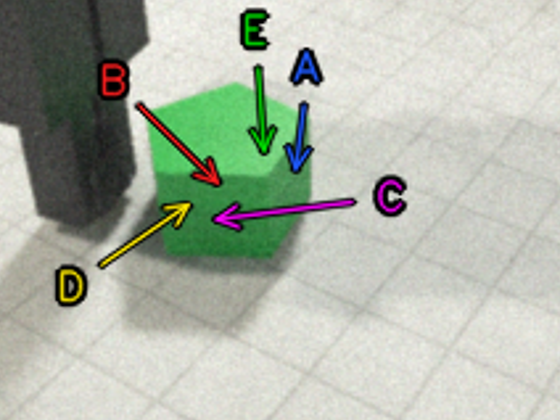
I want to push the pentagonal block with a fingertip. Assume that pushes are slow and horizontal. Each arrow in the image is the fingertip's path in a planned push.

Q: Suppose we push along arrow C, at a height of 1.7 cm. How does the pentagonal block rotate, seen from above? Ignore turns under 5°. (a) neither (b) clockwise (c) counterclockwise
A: b
